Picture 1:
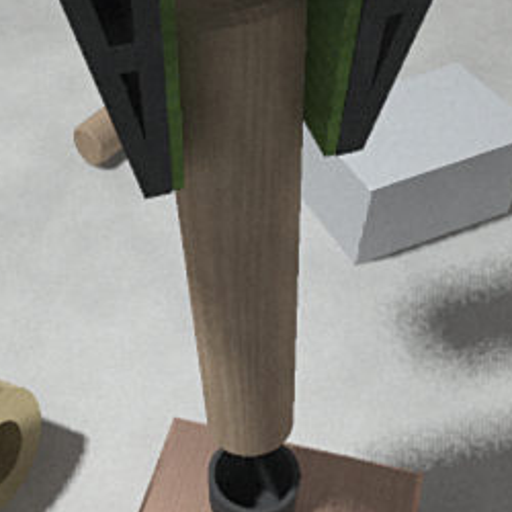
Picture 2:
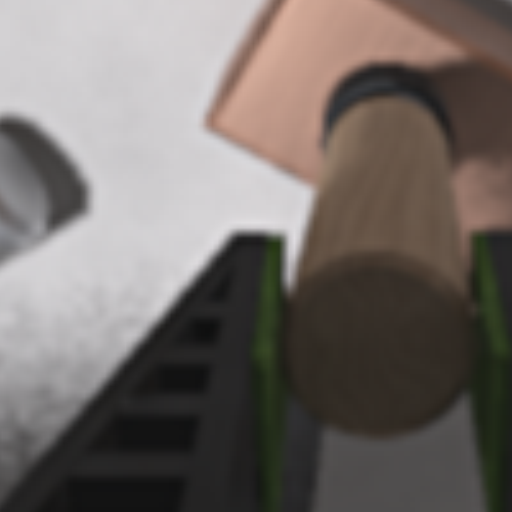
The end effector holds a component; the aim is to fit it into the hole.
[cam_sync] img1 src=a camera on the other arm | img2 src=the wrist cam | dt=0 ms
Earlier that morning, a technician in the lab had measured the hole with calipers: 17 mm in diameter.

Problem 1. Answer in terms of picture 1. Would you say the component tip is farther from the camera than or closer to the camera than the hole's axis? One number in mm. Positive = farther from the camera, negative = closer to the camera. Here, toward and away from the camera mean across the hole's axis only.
3.0

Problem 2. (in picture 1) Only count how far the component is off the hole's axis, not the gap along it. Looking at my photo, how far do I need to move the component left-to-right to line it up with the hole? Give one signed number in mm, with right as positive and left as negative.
+1.3 mm

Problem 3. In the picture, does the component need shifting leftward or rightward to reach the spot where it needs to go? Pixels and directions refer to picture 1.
It needs shifting rightward.

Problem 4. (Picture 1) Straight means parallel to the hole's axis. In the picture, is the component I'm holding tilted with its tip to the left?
No

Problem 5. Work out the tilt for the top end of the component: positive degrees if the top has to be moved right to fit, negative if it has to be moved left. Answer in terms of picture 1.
+4°

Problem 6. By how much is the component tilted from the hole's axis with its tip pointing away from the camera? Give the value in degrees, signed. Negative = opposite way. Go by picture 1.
-6

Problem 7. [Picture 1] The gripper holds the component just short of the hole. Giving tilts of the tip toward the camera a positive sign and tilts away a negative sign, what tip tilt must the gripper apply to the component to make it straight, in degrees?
-6°
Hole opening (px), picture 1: [253, 473]
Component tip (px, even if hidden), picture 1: [250, 424]
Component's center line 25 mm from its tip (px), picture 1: [245, 329]
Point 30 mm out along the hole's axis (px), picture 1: [259, 390]
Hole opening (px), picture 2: [386, 144]
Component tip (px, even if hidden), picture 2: [387, 155]
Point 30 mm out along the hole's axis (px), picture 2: [390, 220]
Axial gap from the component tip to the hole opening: 14.5 mm
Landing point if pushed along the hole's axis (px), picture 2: [385, 123]
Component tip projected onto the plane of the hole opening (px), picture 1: [248, 460]
